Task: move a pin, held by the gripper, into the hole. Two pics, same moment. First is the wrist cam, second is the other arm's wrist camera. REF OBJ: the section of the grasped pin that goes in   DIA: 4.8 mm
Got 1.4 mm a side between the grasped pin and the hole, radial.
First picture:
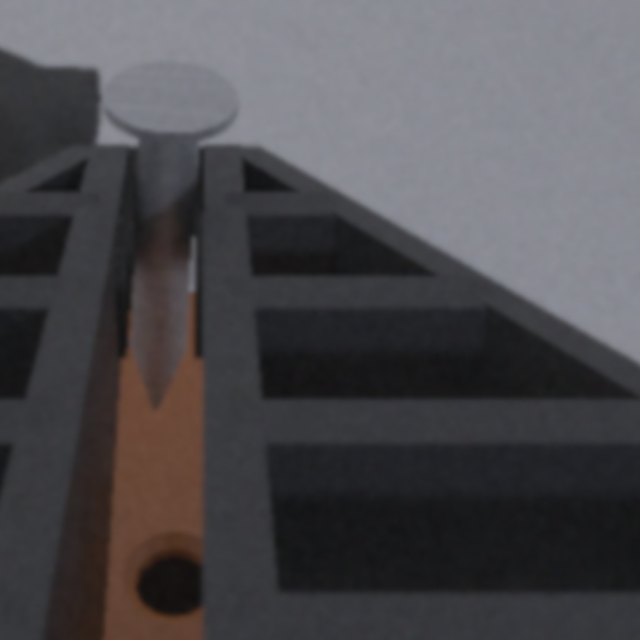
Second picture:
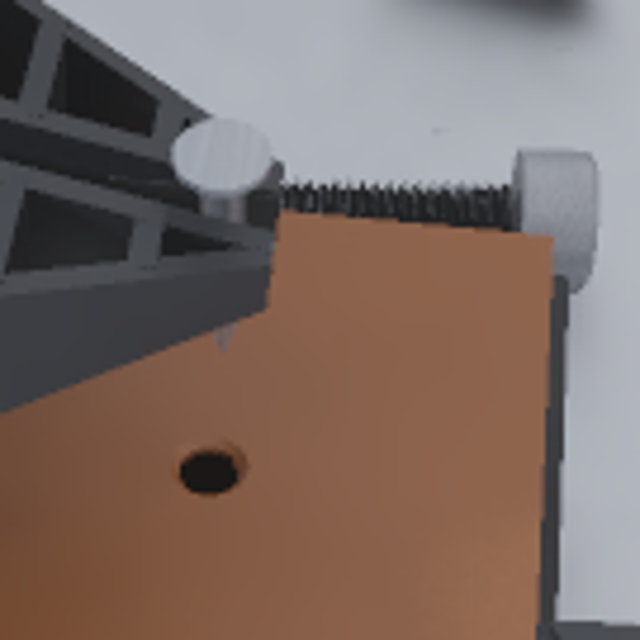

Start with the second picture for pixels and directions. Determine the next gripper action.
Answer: Tilt the pin's top 3 degrees away from the viewer, pivoting on its tip. Shift the pin 1.6 mm to the left and 1.3 mm toward the viewer. Then slide it straight in.
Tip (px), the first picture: [155, 406]
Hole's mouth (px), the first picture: [174, 574]
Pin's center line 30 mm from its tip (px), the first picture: [169, 122]
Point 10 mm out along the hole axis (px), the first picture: [173, 500]
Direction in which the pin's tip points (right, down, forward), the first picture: [-0.05, 0.88, 0.47]
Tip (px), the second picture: [222, 350]
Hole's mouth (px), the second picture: [208, 466]
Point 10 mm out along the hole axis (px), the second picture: [208, 414]
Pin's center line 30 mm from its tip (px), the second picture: [222, 170]
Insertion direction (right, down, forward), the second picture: [0.04, 0.64, 0.77]
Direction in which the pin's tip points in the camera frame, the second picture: [0.05, 0.60, 0.80]
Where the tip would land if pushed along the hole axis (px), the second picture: [221, 458]
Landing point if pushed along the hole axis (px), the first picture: [159, 561]
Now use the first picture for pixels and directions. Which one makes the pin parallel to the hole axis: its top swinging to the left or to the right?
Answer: Left
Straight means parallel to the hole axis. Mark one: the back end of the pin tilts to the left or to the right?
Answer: right
